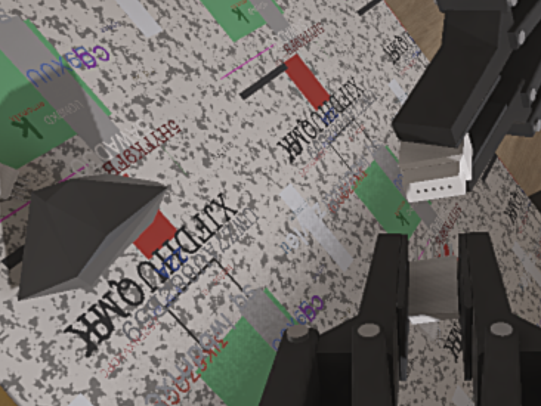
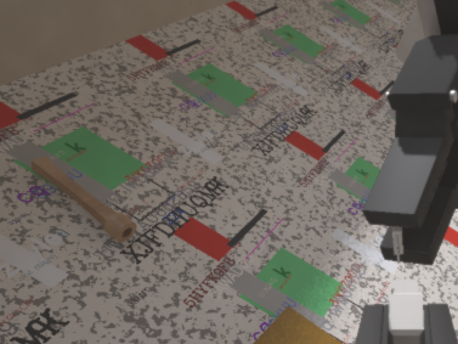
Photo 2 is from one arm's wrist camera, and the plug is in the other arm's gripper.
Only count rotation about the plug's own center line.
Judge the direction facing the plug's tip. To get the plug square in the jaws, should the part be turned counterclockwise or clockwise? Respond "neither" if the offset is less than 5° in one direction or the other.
counterclockwise
